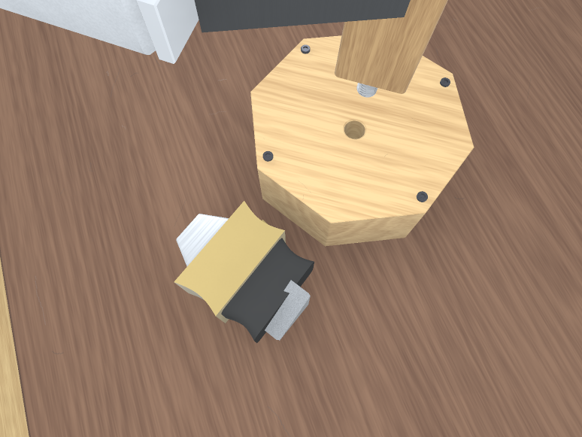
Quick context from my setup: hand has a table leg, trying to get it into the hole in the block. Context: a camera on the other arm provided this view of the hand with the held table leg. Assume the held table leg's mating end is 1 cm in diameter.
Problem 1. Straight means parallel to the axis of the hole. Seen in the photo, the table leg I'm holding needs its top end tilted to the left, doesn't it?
Yes
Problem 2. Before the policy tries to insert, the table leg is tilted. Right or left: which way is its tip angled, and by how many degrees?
Left, 2 degrees
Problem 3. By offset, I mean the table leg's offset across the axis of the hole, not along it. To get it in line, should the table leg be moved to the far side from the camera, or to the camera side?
To the camera side, 7.9 mm.
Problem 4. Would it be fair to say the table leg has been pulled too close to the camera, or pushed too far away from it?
pushed
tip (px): [366, 89]
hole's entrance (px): [354, 129]
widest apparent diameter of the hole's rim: 21 px
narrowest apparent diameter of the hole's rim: 18 px
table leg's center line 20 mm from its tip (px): [375, 61]
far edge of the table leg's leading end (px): [368, 81]
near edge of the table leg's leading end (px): [364, 97]
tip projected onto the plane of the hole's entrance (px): [359, 117]
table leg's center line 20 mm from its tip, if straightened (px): [373, 61]
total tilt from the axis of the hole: 2°
